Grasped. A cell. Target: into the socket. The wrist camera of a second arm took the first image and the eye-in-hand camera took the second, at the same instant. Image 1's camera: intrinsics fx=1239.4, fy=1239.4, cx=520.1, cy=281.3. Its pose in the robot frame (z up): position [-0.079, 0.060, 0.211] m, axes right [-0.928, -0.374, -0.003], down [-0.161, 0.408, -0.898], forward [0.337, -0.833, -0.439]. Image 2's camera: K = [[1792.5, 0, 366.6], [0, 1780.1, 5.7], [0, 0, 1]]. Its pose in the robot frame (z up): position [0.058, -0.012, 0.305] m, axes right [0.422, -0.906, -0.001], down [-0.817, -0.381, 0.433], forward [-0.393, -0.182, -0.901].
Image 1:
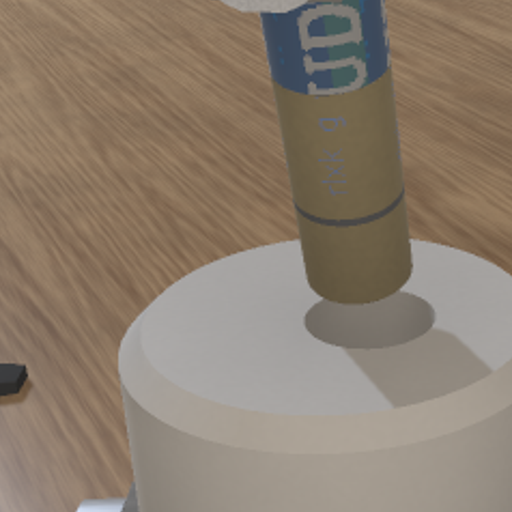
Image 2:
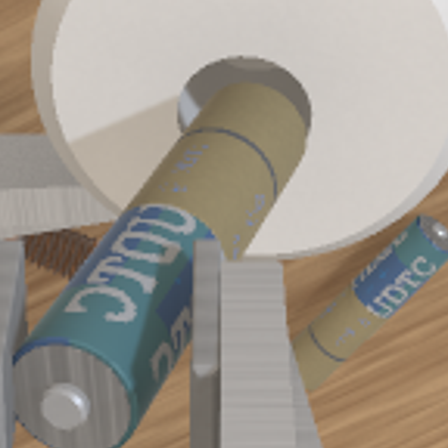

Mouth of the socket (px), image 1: x=370, y=317
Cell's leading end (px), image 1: x=360, y=272
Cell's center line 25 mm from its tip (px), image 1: x=328, y=50
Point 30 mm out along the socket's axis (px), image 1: x=357, y=19
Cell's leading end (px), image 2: x=254, y=130
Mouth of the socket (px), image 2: x=244, y=115
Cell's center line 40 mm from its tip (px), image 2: x=90, y=370
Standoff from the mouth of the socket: 4.4 mm
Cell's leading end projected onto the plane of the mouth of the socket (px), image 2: x=257, y=107
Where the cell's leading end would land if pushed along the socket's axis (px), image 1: x=362, y=311
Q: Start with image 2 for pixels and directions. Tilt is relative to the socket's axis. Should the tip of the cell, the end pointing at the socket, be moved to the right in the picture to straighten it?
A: No
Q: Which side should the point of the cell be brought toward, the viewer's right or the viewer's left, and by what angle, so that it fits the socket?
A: The viewer's left, 15°
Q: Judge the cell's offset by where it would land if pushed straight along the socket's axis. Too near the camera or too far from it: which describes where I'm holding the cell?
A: Too near the camera.
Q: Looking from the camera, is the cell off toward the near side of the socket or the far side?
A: Near side
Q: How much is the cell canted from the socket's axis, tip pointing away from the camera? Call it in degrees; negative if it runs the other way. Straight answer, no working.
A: 1
